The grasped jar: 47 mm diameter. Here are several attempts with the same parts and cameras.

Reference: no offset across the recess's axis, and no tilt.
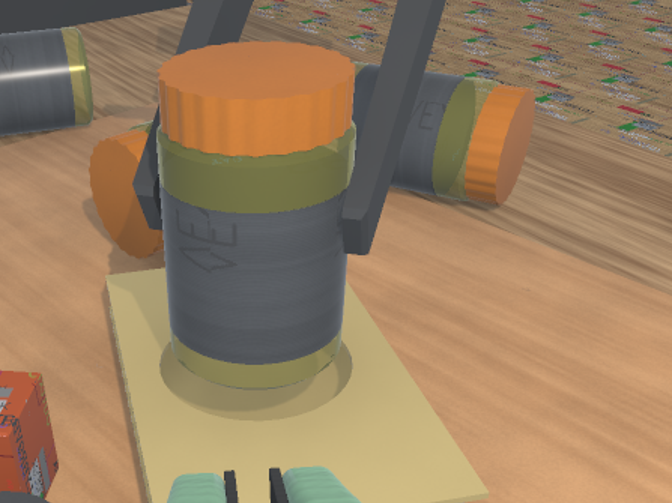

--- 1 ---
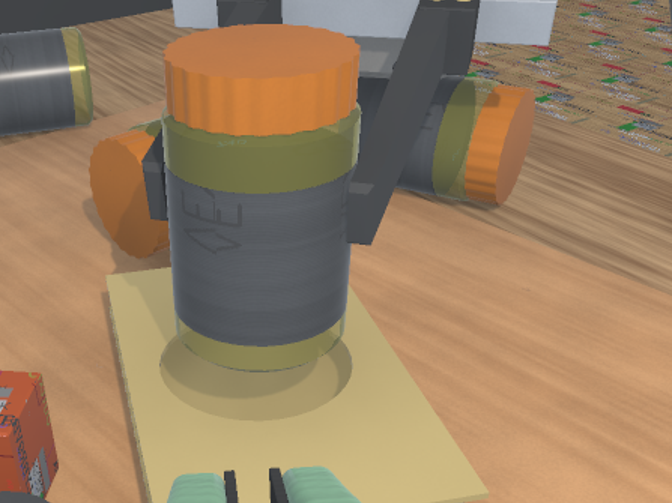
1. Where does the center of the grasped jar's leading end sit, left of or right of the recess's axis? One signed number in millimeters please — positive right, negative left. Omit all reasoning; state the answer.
1

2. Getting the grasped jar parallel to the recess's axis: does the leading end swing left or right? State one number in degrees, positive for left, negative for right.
0

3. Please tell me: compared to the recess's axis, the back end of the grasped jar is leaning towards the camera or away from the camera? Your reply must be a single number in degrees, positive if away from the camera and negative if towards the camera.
0

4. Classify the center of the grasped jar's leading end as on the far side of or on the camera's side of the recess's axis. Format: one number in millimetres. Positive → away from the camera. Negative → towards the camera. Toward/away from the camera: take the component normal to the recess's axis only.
3

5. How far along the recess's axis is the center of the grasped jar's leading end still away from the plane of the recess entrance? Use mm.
9 mm

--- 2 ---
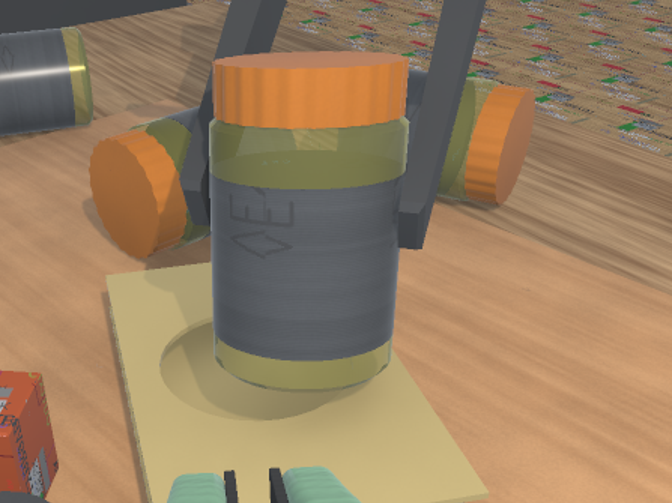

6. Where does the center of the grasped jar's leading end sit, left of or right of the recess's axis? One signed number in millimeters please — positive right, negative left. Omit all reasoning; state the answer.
13

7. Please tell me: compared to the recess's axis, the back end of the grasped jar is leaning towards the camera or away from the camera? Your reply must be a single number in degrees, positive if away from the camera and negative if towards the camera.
11

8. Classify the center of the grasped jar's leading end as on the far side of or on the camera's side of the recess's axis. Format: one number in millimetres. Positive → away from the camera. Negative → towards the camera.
-9

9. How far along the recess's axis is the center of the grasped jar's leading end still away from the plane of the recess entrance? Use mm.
7 mm

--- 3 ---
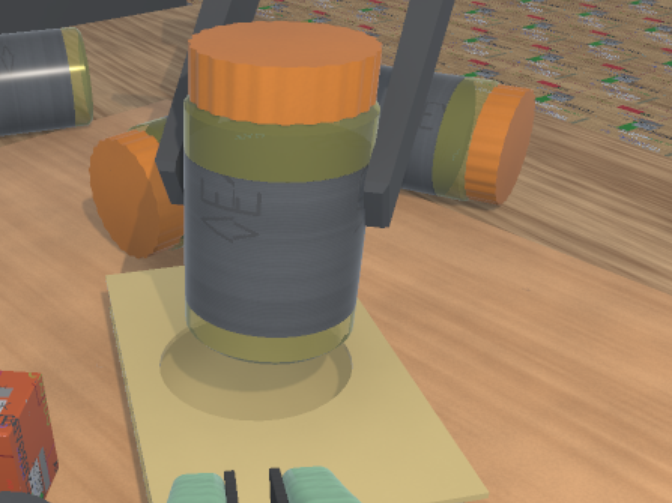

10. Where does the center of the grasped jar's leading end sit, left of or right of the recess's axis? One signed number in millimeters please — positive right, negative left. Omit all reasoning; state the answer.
4

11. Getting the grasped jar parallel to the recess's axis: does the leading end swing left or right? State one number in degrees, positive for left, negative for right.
-2

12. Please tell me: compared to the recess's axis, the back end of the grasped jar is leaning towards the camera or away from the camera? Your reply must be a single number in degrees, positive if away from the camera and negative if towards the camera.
2

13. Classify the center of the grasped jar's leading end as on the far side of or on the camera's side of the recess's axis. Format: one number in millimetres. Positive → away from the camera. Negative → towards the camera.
6

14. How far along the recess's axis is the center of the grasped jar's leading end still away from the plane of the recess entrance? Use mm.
9 mm

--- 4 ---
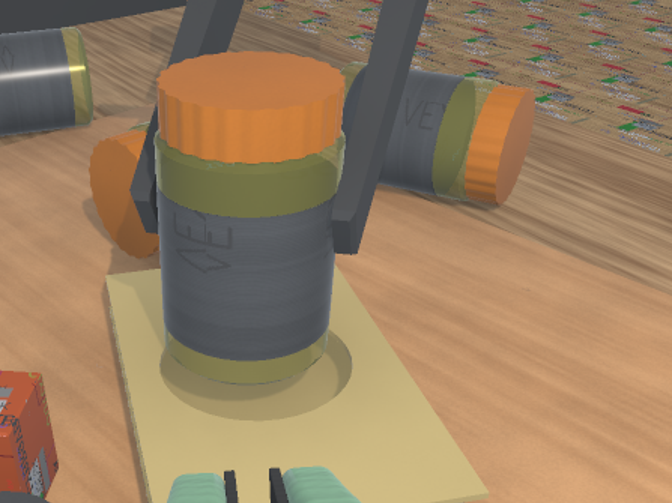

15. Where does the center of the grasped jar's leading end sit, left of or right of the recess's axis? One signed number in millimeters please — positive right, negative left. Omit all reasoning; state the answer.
-3

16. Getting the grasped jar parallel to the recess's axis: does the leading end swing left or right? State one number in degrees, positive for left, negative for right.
-1

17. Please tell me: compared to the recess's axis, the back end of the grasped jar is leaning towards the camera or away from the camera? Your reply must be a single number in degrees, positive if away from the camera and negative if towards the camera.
0

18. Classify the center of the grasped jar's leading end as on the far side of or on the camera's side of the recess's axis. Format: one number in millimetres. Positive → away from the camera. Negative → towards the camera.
9

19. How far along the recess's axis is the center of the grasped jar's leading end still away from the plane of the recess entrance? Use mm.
1 mm

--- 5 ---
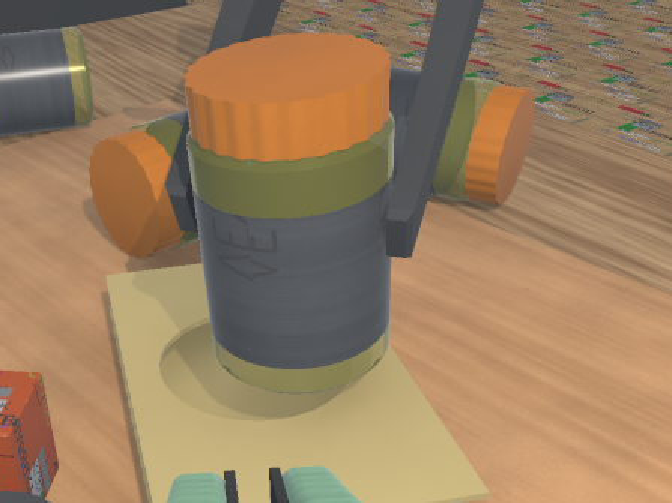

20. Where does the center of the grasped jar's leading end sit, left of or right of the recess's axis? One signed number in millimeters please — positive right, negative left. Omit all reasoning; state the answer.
12

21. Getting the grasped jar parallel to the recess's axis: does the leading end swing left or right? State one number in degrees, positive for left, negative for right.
4

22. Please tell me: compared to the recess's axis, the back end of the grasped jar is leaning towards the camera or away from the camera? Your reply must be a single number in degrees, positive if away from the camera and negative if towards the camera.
-2

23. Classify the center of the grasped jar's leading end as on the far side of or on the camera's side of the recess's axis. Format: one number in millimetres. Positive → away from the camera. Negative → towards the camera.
-4

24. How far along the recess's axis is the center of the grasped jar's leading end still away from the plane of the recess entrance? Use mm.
8 mm

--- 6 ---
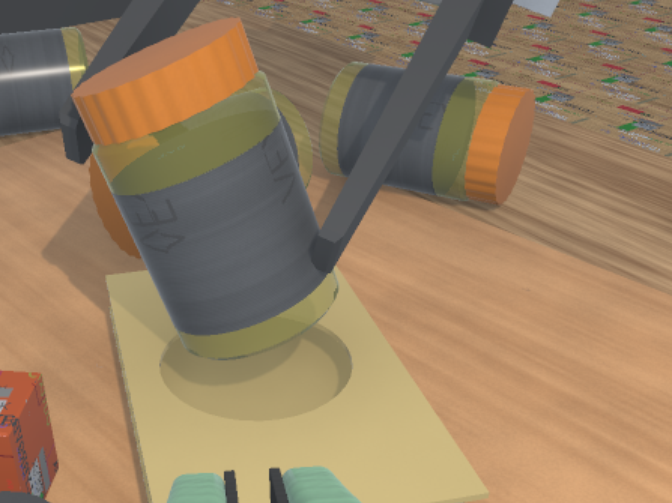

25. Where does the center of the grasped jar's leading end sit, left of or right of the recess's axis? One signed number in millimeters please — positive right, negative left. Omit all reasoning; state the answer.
2

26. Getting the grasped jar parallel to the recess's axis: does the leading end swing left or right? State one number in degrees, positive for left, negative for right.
20

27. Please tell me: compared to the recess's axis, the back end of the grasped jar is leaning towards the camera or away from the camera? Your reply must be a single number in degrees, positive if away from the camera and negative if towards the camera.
5

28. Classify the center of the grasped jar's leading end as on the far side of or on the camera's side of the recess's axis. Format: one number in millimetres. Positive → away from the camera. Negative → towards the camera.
8

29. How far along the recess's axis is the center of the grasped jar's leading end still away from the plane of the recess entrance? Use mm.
10 mm

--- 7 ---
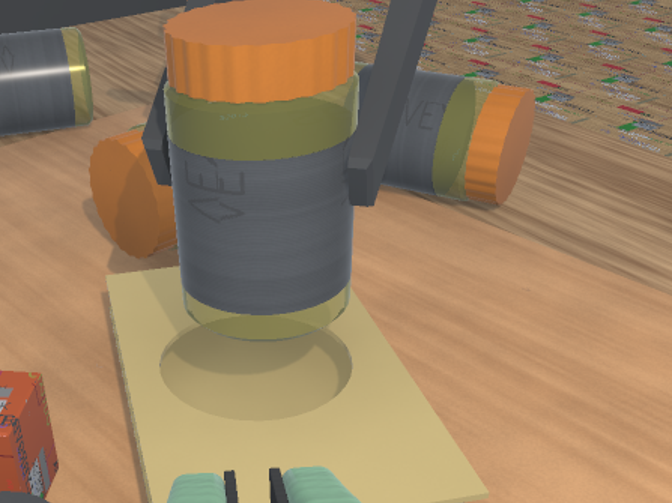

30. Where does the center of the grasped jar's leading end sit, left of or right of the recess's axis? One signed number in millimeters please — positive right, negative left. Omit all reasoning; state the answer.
3

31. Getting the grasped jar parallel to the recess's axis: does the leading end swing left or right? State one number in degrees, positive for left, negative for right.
2

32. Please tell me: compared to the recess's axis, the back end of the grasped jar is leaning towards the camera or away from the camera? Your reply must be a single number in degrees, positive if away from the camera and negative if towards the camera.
0

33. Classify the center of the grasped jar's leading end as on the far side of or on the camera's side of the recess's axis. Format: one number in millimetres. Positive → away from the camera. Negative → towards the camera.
11

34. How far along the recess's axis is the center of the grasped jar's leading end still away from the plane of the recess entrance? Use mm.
13 mm
